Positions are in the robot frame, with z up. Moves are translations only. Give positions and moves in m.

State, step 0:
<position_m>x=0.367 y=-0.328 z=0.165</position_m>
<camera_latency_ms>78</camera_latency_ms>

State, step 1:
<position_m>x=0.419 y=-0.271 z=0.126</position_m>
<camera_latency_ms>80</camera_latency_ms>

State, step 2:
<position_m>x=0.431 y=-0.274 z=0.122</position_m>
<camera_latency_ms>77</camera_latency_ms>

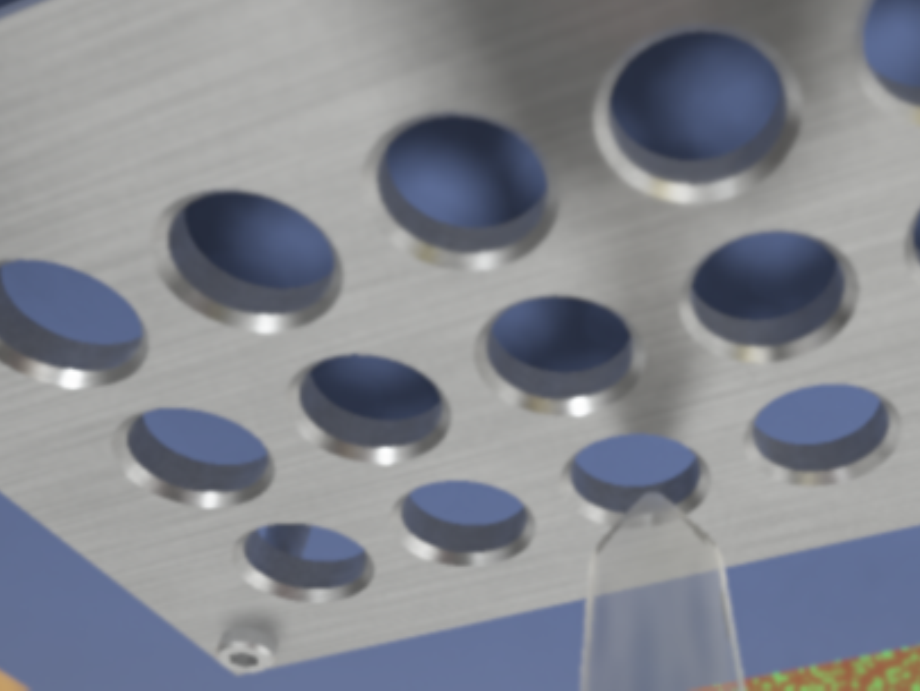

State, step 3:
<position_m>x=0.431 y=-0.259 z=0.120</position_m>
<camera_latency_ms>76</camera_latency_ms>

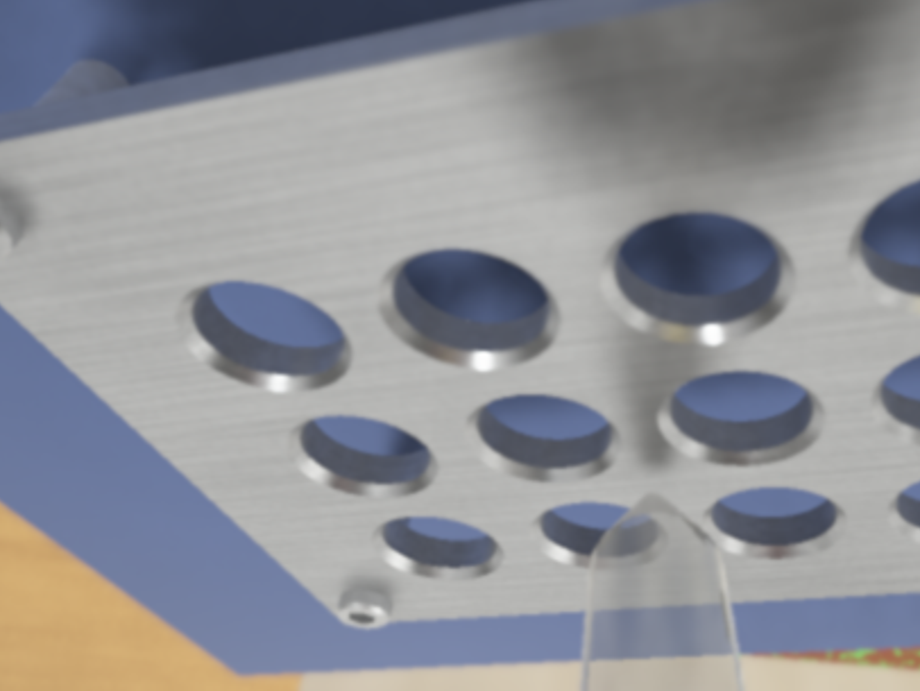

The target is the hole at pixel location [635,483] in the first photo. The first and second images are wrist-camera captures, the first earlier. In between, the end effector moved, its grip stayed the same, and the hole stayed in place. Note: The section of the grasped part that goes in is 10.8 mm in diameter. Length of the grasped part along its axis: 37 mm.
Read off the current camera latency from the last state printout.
76 ms
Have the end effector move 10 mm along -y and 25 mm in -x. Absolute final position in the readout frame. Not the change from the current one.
x=0.406 y=-0.269 z=0.120
